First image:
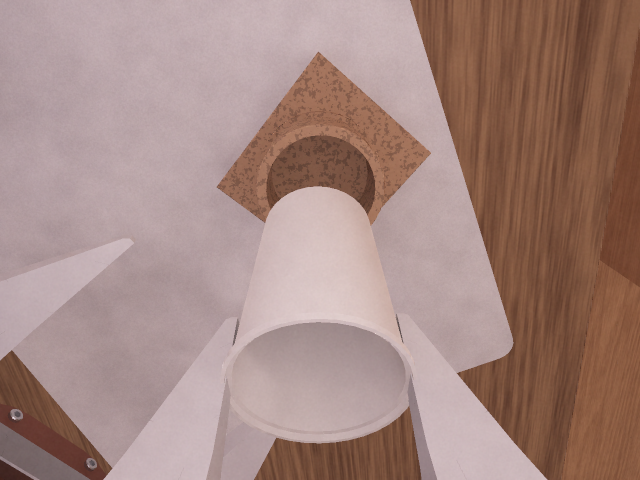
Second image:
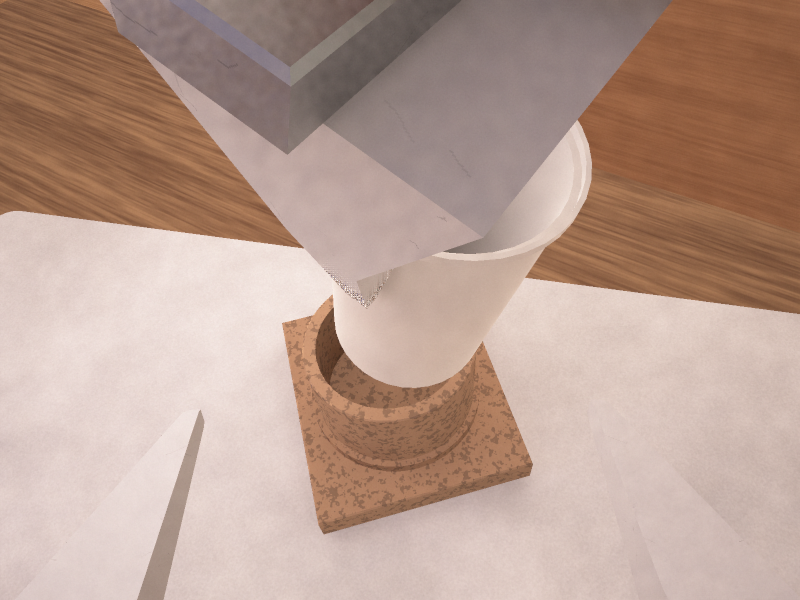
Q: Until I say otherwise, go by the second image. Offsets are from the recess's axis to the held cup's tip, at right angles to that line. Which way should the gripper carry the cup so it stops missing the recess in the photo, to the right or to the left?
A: It should carry it to the left.
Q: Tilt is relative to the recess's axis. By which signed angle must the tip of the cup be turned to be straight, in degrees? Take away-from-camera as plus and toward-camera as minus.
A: -9°
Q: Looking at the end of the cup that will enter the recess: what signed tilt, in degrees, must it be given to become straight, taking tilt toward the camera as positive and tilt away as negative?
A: 9°
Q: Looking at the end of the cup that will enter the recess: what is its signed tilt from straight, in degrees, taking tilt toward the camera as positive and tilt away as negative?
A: -9°
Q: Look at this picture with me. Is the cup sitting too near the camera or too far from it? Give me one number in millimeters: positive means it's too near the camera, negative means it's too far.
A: +8.0 mm
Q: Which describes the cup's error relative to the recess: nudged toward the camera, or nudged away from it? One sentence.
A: It's nudged toward the camera.
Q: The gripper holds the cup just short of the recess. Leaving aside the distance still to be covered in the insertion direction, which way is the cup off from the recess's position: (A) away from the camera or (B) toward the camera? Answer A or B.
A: B
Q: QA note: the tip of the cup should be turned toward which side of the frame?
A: Right
